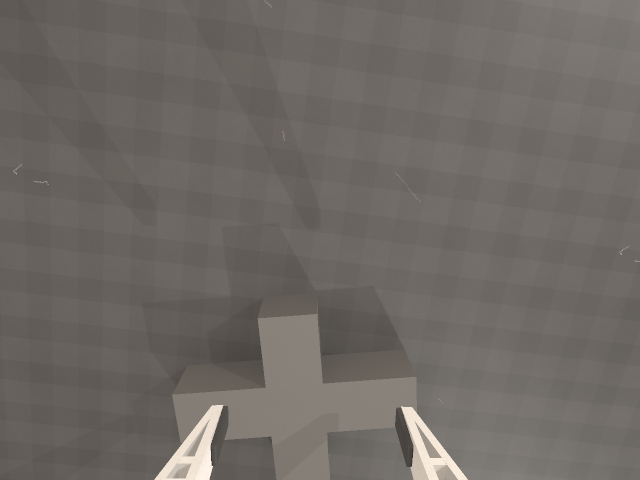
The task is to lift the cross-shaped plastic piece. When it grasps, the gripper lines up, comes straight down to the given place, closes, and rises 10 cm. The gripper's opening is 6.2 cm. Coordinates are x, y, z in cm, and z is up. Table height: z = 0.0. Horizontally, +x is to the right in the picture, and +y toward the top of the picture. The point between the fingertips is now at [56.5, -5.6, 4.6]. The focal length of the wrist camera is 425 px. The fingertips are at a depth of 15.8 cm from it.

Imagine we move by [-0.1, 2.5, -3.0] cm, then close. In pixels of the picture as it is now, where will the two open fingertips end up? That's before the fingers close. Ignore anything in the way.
[236, 318] and [382, 320]

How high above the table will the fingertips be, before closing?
1.7 cm

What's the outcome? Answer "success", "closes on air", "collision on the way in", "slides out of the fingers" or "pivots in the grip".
success

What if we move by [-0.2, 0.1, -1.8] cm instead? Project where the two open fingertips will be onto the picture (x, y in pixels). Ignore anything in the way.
[232, 383] and [382, 385]

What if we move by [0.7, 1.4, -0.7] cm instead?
[247, 369] and [411, 371]
